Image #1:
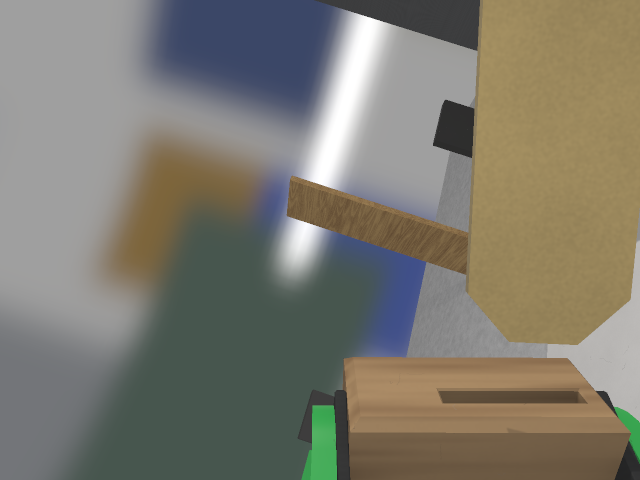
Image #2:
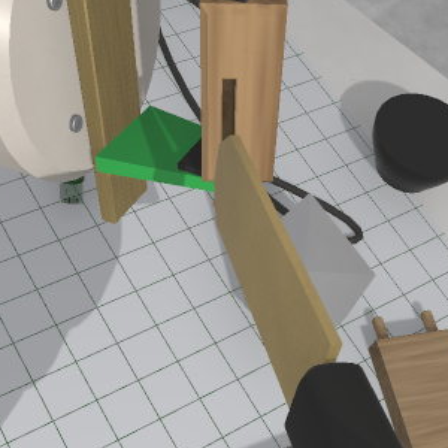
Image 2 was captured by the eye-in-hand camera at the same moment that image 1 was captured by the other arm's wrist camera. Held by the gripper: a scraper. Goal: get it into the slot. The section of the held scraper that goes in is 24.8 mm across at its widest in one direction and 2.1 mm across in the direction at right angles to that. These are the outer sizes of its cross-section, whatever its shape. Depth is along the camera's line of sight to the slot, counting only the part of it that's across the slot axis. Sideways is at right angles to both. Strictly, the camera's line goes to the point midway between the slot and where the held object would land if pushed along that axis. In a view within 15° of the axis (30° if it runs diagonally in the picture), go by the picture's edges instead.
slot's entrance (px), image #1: x=512, y=395
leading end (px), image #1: x=541, y=342
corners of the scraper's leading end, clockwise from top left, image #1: x=507, y=339, x=574, y=342, x=577, y=345, x=509, y=342
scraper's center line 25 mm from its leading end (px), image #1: x=553, y=190
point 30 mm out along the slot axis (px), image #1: x=546, y=243
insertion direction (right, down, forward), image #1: [-0.01, 0.93, 0.38]
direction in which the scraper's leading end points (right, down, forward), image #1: [-0.01, 0.99, 0.13]
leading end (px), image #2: x=218, y=163
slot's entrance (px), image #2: x=228, y=128
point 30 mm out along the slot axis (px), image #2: x=228, y=200
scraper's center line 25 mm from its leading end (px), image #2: x=246, y=227
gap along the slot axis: 13 mm
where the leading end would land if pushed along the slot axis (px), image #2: x=218, y=133
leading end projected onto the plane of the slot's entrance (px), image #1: x=526, y=405

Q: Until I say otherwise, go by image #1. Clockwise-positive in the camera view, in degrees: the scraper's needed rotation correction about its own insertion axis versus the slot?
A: -7°

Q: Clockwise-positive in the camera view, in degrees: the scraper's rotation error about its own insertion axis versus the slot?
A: 7°

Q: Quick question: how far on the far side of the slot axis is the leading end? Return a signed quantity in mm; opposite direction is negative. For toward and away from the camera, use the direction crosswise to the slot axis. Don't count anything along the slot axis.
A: -1

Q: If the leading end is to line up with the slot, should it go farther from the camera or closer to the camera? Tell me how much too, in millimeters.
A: 1 mm farther

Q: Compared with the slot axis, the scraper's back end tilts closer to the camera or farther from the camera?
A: farther

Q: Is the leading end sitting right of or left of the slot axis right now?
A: right

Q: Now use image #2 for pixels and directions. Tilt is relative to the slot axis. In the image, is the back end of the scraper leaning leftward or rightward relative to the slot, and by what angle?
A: Rightward, 15°
